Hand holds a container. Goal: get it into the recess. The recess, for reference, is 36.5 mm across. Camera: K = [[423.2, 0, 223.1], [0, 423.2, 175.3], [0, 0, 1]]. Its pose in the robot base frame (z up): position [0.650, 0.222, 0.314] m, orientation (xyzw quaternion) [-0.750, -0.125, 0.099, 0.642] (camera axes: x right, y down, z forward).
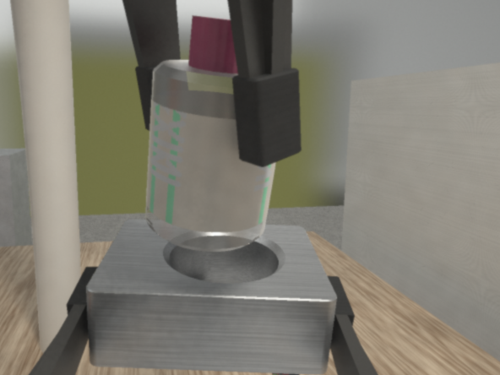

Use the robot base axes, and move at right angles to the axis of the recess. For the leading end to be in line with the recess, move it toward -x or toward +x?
+x

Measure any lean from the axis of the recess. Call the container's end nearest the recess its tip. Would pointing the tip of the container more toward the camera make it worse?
No

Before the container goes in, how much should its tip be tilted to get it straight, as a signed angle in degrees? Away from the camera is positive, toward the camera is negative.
-4.9°

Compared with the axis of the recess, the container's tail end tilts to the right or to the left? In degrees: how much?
3.8° right

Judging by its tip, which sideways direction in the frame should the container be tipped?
Right

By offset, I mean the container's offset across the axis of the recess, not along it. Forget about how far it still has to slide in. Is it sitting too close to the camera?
Yes

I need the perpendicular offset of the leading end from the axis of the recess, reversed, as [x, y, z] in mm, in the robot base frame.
[2.2, 13.4, 1.2]

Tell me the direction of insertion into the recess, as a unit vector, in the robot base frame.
[-0.07, 0.10, -0.99]
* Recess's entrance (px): (224, 252)
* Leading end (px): (205, 224)
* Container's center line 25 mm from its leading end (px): (213, 143)
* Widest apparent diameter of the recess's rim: 110 px
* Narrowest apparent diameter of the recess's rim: 49 px
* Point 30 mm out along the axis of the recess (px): (228, 164)
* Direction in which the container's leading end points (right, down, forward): [-0.11, 0.93, 0.35]
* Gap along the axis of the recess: 14.6 mm
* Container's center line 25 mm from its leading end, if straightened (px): (208, 140)
